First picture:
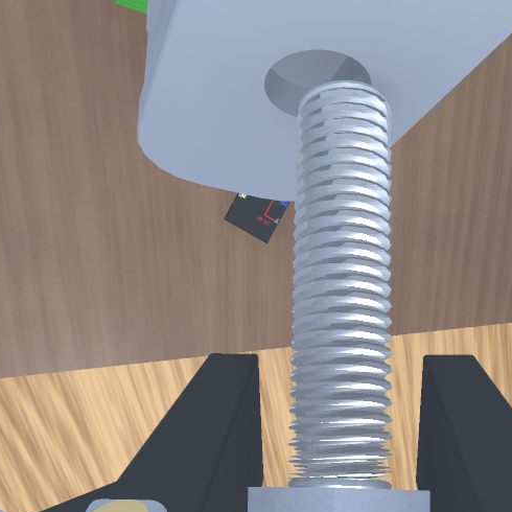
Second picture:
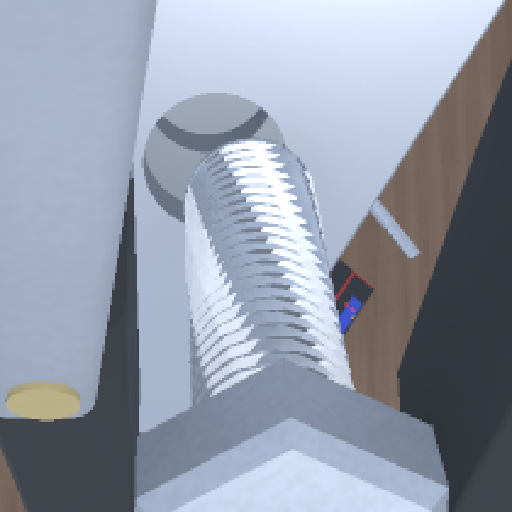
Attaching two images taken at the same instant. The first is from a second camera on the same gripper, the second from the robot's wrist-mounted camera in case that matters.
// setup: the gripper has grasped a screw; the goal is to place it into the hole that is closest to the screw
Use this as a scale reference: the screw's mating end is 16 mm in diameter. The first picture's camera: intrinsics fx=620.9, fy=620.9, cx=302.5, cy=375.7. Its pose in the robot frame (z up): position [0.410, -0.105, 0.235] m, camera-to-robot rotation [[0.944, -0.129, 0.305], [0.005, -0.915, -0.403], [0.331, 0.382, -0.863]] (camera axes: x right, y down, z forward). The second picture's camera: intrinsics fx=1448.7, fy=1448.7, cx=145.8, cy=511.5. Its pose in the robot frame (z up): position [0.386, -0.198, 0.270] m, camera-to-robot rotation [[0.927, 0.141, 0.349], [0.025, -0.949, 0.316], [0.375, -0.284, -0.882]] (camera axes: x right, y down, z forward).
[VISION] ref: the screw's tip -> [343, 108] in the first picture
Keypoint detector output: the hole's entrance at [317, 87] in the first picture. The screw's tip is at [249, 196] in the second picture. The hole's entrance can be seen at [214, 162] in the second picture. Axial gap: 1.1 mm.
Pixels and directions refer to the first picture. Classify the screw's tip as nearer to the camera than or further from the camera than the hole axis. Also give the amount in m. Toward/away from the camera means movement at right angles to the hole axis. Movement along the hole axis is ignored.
0.004 m further

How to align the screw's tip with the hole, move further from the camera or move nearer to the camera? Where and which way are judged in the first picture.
Nearer
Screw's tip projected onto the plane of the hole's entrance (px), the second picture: [248, 192]

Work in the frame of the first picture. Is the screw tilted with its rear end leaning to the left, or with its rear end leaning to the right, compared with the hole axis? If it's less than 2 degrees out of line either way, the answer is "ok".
ok
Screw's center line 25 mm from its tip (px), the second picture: [259, 293]

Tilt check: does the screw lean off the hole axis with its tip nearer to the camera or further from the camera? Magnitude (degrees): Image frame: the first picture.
0.0 degrees
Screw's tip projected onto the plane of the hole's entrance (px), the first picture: [343, 102]
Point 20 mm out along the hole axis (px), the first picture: [315, 201]
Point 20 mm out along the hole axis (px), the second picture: [219, 235]

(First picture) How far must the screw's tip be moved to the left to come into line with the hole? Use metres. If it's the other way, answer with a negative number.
0.004

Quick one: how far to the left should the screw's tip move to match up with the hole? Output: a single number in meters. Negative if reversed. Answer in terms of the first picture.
0.004
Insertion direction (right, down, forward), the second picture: [0.01, -0.59, 0.80]
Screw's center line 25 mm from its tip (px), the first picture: [342, 247]
